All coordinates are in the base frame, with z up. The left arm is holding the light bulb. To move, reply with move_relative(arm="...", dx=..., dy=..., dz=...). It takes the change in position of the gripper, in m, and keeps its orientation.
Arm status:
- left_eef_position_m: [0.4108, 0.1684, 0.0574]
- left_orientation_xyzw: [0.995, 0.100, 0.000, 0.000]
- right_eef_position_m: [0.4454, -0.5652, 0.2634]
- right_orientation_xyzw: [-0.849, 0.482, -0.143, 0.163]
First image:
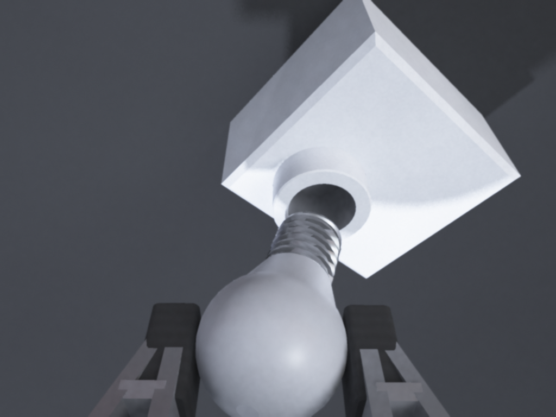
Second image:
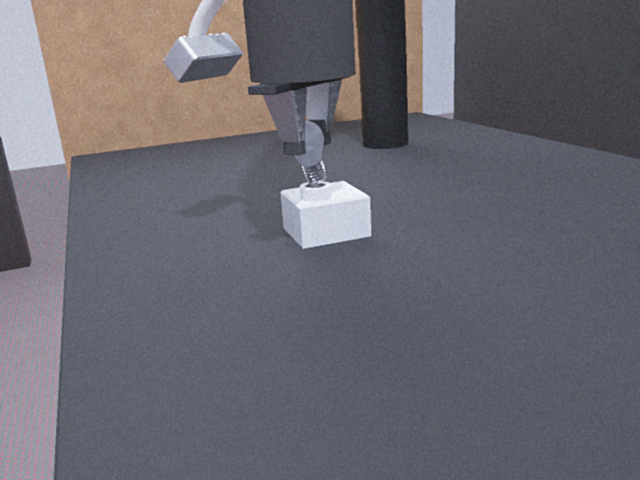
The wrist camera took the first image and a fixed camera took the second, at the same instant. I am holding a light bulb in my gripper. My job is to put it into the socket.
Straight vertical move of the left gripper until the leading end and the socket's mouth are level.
move_relative(arm="left", dx=0.0000, dy=0.0000, dz=-0.0058)
